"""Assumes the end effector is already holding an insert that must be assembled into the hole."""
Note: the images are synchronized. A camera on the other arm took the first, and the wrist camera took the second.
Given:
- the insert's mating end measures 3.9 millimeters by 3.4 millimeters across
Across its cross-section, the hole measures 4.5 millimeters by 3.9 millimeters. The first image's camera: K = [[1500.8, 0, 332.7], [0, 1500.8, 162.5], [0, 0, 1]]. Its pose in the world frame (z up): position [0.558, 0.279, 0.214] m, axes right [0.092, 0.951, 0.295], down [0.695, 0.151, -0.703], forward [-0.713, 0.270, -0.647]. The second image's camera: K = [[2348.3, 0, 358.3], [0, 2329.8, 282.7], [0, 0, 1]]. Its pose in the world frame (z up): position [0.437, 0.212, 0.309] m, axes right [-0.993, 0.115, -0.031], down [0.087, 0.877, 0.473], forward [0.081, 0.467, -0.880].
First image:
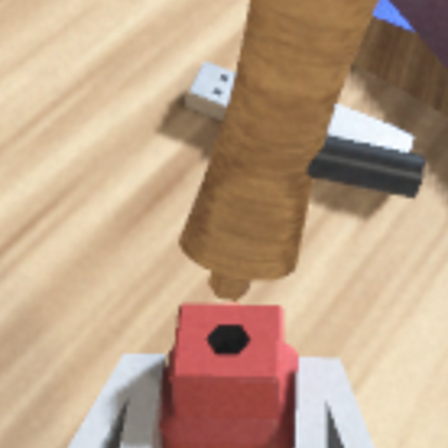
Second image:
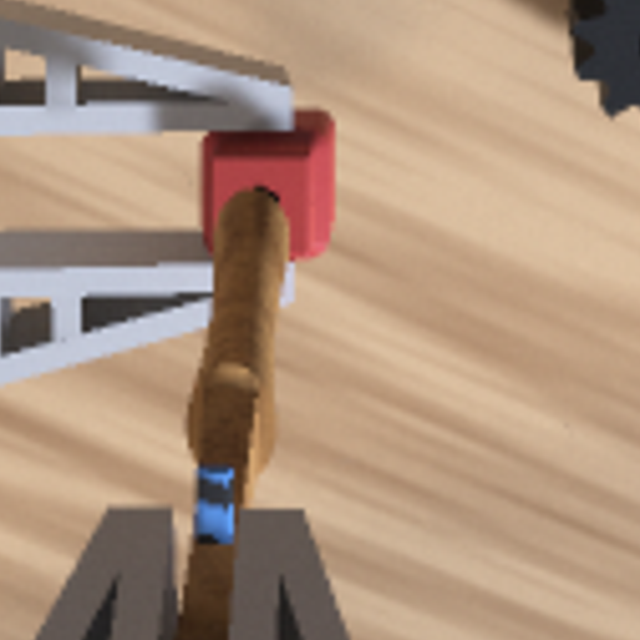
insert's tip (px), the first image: [228, 287]
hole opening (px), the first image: [228, 339]
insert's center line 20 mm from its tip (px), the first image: [274, 129]
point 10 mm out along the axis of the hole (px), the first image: [225, 269]
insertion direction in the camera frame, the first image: [-0.02, 0.73, 0.68]
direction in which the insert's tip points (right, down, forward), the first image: [-0.24, 0.73, 0.64]
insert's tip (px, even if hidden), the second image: [254, 222]
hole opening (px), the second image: [259, 206]
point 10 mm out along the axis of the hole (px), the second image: [251, 225]
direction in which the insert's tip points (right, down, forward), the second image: [0.00, -0.43, 0.90]
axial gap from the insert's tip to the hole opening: 7.3 mm
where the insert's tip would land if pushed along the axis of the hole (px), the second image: [260, 208]
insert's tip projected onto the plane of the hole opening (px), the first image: [230, 338]
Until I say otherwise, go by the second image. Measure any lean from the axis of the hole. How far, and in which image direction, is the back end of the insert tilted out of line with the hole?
1.8° to the right
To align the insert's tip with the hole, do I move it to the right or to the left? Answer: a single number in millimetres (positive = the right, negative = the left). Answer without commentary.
-0.1
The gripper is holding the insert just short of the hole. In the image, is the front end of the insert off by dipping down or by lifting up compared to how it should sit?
up
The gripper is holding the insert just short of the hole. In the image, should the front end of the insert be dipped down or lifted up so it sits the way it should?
down
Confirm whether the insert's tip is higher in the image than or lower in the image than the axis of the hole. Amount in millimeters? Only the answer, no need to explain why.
lower, 0.2 mm
